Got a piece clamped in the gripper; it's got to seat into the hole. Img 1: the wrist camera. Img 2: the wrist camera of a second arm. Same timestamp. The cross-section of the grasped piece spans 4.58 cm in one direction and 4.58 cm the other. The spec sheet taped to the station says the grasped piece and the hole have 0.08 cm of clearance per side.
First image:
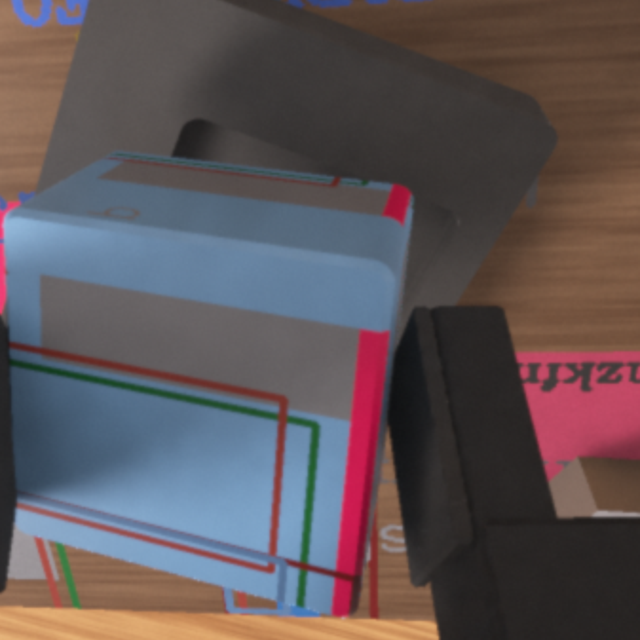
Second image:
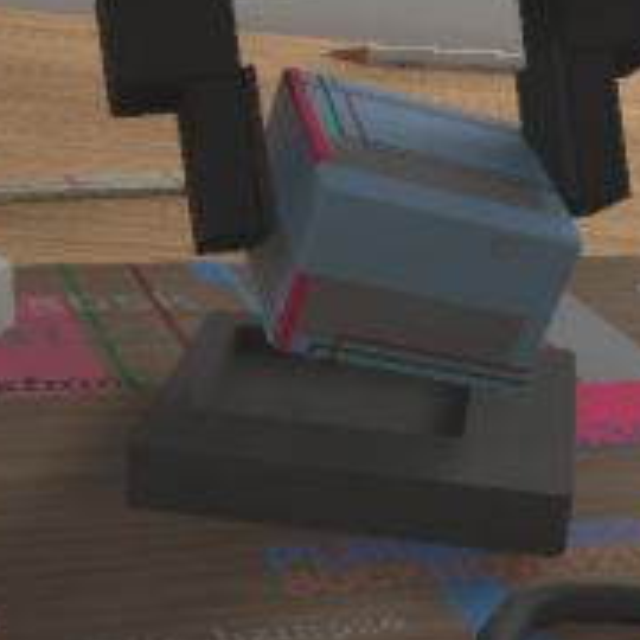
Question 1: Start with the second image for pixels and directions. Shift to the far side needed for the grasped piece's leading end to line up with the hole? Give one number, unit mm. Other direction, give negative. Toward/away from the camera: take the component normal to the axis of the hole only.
3.5
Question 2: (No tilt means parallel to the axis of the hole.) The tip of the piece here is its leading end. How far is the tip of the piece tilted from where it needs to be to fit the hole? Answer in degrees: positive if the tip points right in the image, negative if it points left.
-13.7°
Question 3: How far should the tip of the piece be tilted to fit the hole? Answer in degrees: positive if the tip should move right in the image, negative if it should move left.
+13.7°
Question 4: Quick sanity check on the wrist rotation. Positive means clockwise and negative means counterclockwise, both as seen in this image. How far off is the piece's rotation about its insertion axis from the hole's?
-19.4°
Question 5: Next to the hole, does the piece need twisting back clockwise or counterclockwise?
clockwise
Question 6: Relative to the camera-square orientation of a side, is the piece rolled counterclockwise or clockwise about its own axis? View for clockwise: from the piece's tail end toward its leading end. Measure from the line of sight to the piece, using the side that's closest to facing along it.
counterclockwise
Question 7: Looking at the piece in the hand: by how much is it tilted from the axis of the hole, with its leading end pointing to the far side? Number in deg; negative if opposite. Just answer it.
9.2
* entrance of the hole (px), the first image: x=273, y=278
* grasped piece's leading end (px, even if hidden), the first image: x=245, y=310
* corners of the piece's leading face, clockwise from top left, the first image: x=113, y=154, x=408, y=190, x=377, y=465, x=111, y=408
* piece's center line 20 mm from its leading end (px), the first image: x=205, y=373
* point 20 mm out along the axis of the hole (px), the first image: x=268, y=356
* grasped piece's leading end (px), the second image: x=374, y=306
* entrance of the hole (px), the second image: x=342, y=377
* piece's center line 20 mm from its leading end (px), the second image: x=410, y=206
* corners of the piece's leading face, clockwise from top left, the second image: x=239, y=222, x=460, y=268, x=517, y=394, x=273, y=350
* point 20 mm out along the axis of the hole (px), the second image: x=350, y=271
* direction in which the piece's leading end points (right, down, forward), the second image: [-0.33, 0.78, 0.53]
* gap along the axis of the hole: 15.2 mm
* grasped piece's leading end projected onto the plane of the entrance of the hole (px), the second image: x=368, y=386
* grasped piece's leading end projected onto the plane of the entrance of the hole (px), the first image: x=252, y=255
